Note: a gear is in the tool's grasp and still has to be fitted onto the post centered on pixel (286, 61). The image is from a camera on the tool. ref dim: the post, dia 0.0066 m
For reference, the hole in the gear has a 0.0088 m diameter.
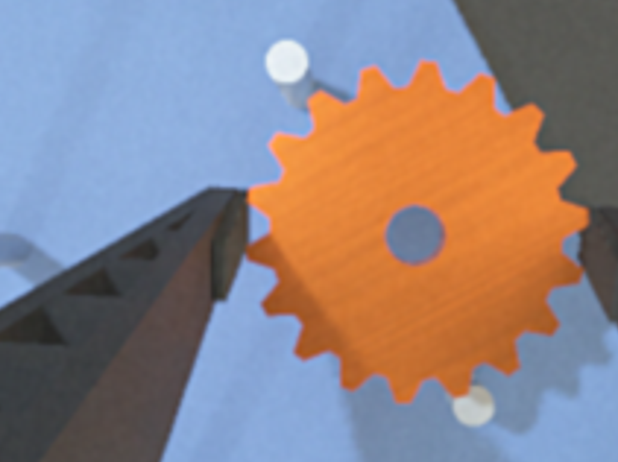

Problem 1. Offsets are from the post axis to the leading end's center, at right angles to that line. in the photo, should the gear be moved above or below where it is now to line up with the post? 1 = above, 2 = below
1

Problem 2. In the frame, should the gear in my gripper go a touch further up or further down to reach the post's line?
up

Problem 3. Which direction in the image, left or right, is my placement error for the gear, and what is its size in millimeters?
Right, 20.0 mm

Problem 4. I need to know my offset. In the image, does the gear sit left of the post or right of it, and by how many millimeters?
Right of it, 20.0 mm

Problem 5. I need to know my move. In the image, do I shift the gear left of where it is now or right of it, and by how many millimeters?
Left of it, 20.0 mm
